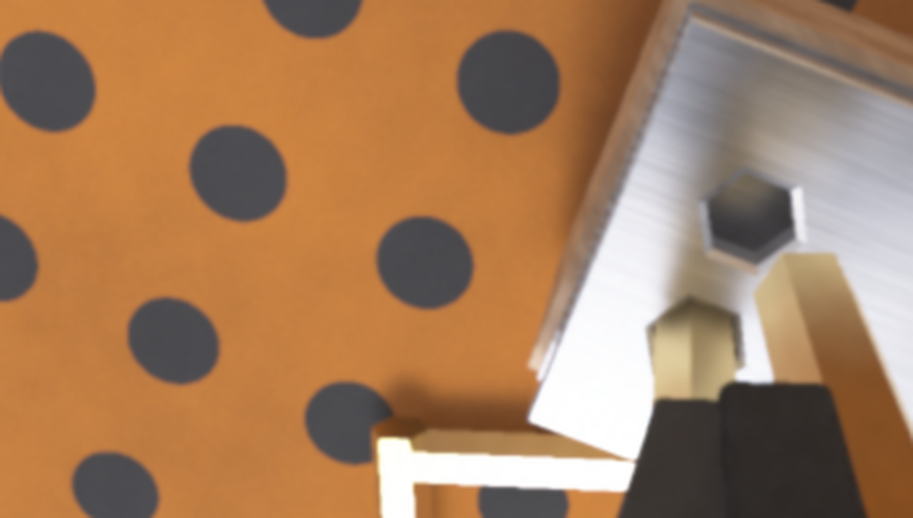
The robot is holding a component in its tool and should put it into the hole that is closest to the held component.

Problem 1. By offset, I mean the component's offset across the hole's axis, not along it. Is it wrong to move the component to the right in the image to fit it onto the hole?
Yes
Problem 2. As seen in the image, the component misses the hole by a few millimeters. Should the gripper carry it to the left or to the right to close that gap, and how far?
To the left, 4 mm
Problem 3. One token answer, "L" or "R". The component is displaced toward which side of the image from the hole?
R
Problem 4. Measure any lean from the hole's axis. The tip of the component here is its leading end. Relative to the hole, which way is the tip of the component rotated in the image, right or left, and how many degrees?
Left, 2 degrees
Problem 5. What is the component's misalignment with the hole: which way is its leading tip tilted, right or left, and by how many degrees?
Left, 2 degrees
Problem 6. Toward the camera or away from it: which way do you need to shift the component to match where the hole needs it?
Toward
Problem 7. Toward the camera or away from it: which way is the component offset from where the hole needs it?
Away
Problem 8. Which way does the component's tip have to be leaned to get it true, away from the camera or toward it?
Away
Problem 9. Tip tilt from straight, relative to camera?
3° toward the camera.
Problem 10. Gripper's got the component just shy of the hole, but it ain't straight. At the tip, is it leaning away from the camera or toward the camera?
Toward
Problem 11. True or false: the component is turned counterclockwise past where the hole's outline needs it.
True
